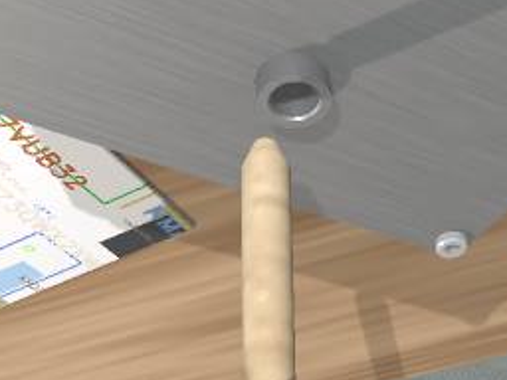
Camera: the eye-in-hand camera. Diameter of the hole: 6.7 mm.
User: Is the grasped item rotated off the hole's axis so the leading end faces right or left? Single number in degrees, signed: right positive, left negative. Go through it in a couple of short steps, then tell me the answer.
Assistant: Leading end at [265, 147]
30 mm back along its center line: [268, 339]
If it were straight, that would be at [284, 342]
The difference has a component of 15.0 px left
At about 8.09 px/mm, that's 15.0 / 8.09 = 1.9 mm
Its rear end leans asin(1.9 / 30) = 4° that way, so its leading end points right
So: 4
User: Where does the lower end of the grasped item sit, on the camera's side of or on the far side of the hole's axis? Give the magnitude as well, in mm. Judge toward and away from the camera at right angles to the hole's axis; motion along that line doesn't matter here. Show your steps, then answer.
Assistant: Leading end at [265, 147], hole at [294, 101]
Gap along the axis ≈ 6.9 mm
Pushed straight in, it lands at [262, 105]
Its miss has a component of 1.6 px away from the camera
Scale that way ≈ 5.3 px/mm
Offset = 1.6 / 5.3 = 0.3 mm
So: 0.3 mm to the far side
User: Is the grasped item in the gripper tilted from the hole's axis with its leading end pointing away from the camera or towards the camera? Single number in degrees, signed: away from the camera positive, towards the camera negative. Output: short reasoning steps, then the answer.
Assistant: If it were straight, the grasped item would be seen about 50° from end-on
It's seen about 48° from end-on
Its rear end leans 50 - 48 = 2° towards the camera, so its leading end points away from the camera
So: 2
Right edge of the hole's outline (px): [319, 99]
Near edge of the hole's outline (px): [293, 83]
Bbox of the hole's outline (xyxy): [270, 83, 319, 119]
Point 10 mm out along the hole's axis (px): [300, 161]
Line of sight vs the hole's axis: 48°
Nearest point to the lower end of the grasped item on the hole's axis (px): [299, 143]
